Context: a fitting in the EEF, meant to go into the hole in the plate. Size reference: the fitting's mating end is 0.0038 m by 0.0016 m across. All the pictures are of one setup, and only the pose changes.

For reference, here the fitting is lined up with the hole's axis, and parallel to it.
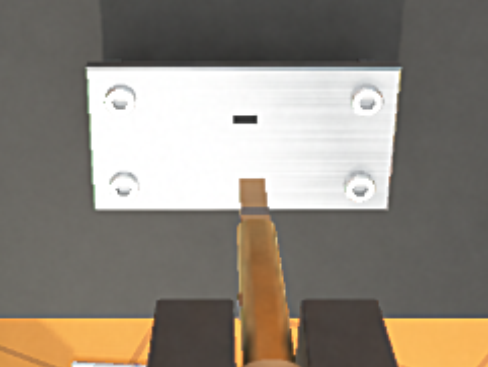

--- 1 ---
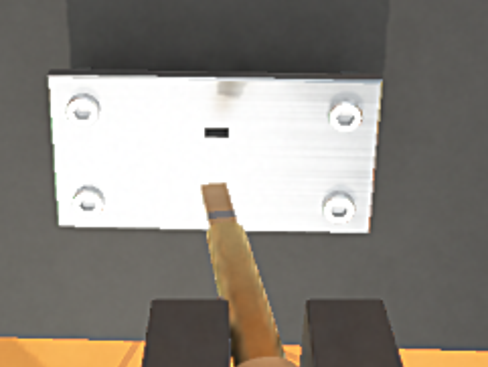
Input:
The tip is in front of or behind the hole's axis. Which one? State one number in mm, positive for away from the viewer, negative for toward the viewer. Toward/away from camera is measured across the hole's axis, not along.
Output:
2.9

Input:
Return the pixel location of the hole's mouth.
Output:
(216, 133)

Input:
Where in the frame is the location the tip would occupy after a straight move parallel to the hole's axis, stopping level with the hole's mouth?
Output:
(215, 149)

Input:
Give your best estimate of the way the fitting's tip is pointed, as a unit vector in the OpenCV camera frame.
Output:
[-0.13, -0.35, 0.93]

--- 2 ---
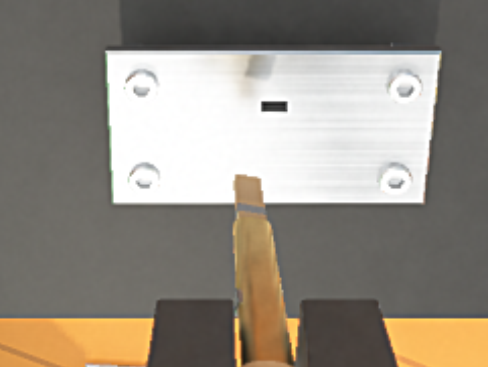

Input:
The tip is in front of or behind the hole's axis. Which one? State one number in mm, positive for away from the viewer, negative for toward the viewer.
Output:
4.7

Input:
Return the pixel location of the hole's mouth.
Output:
(274, 106)

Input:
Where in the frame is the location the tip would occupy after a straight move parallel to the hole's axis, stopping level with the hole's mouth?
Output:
(242, 137)

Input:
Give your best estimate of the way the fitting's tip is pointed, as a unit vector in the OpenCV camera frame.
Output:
[-0.02, -0.39, 0.92]
